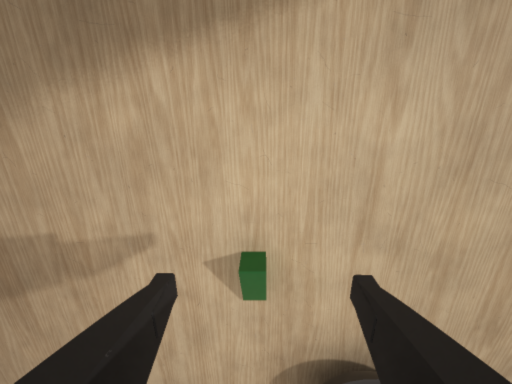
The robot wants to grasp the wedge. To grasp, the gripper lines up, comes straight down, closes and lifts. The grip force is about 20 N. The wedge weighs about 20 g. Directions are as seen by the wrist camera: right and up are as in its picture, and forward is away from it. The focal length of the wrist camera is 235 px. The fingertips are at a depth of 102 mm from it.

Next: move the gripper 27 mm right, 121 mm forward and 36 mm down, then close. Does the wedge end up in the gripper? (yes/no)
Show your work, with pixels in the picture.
Open fingertips: (247, 272) and (327, 272)
Their height above the table: 7 mm
Way in: a finger hits the wedge at (239, 279).
Answer: no
